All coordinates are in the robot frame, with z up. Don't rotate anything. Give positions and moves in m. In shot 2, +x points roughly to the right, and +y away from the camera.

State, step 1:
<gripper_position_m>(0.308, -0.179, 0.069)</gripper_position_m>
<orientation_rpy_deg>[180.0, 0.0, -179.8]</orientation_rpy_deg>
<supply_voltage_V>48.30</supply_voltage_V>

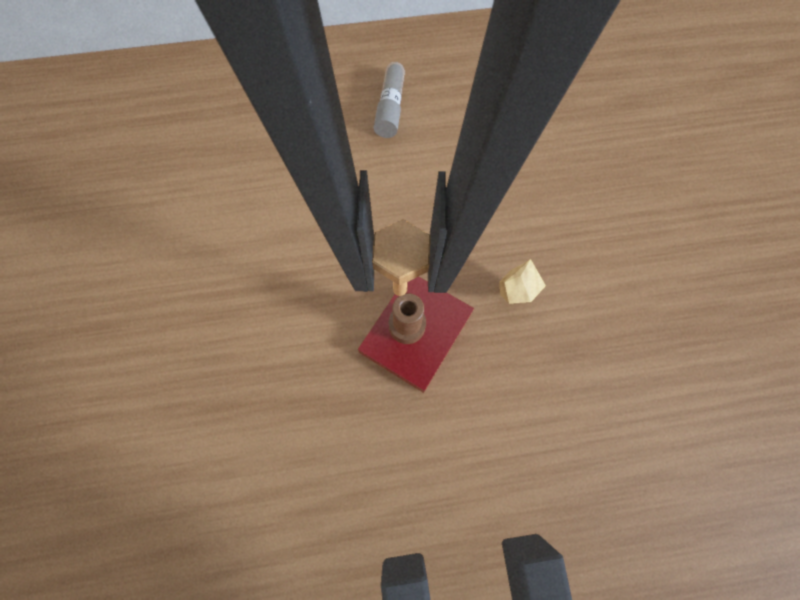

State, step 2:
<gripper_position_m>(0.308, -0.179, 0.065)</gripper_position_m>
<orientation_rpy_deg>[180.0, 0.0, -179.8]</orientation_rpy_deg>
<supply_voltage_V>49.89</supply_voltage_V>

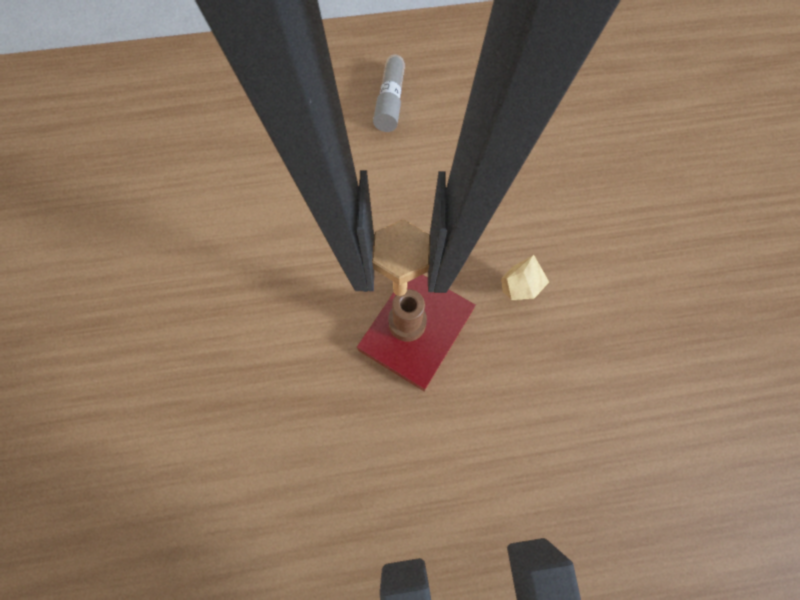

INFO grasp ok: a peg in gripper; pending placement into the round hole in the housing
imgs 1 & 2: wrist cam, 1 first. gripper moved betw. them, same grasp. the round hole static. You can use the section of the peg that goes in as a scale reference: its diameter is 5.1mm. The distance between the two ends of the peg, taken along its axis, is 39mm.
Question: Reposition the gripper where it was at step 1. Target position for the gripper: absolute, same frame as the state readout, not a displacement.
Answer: (0.308, -0.179, 0.069)
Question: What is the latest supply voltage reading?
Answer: 49.89 V
